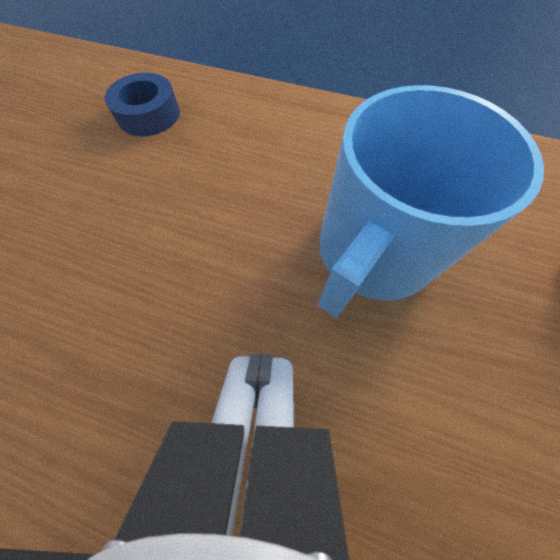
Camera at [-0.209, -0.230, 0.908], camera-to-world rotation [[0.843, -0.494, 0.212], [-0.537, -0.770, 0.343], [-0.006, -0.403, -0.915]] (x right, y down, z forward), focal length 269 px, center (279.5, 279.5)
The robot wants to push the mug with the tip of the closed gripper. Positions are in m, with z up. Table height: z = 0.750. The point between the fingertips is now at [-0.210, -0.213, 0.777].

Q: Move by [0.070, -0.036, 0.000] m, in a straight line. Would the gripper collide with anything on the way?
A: No
